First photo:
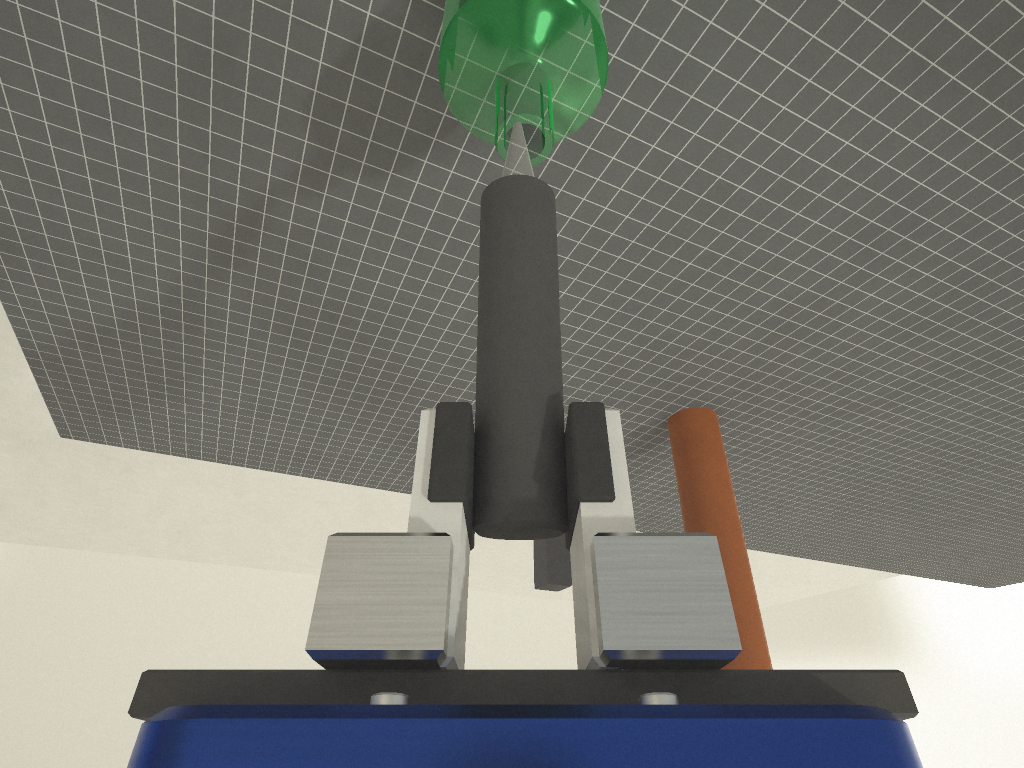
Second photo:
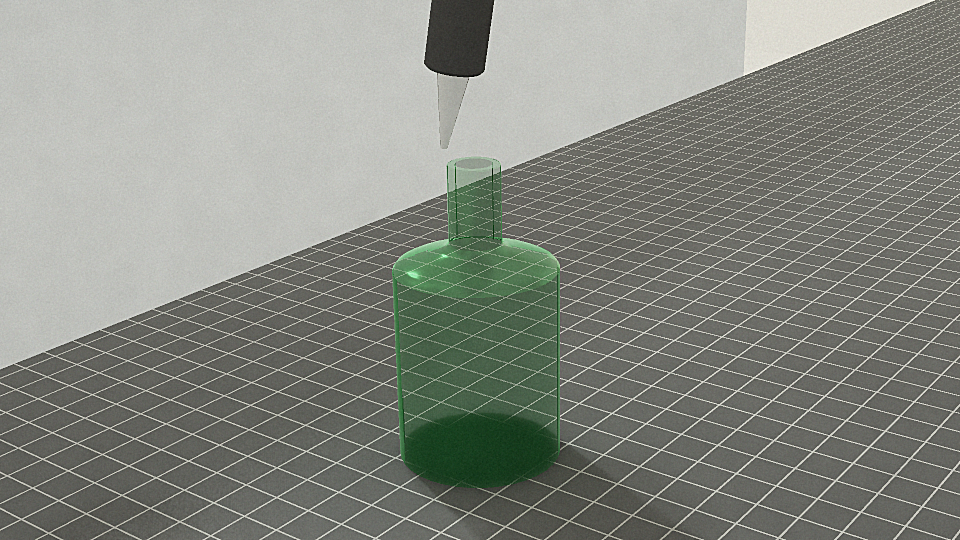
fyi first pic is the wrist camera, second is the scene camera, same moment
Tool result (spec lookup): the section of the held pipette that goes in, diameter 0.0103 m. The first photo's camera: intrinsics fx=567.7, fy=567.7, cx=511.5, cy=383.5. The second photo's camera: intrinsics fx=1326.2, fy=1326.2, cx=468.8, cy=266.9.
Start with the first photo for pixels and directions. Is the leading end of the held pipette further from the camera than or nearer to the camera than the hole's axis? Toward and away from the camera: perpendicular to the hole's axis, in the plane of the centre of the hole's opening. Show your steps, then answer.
The first photo: leading end at (517, 124), hole at (524, 142)
The second photo: leading end at (443, 148), hole at (473, 163)
Let g be the gap along the axis, d the offset away from the first photo's camera, and s the offset to the right in the first photo
s ≈ -1.8 mm
In the first photo it looks -4.3 mm out along the axis: 0.57 g + 0.82 d + 0.01 s = -4.3
In the second photo it looks 4.8 mm out along the axis: 0.96 g - 0.05 d + 0.27 s = 4.8
Solving: g = 5.1 mm, d = -8.7 mm
Final answer: Nearer
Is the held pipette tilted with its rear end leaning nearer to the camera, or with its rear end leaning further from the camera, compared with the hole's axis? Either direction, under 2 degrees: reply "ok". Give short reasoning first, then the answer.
If it were straight, the held pipette would be seen about 33° from end-on
It's seen about 42° from end-on
Its rear end leans 42 - 33 = 9° further from the camera, so its leading end points nearer to the camera
Final answer: Further
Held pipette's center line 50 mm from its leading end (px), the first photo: (518, 289)
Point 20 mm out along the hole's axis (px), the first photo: (525, 190)
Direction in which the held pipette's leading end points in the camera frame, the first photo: [0.00, -0.92, 0.39]
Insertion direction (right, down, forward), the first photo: [0.00, -0.85, 0.53]
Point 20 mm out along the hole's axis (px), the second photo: (472, 98)
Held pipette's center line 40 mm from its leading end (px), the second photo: (460, 16)
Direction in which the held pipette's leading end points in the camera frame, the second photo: [-0.13, 0.92, 0.37]
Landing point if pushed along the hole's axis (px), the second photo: (444, 164)
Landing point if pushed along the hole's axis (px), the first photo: (517, 113)
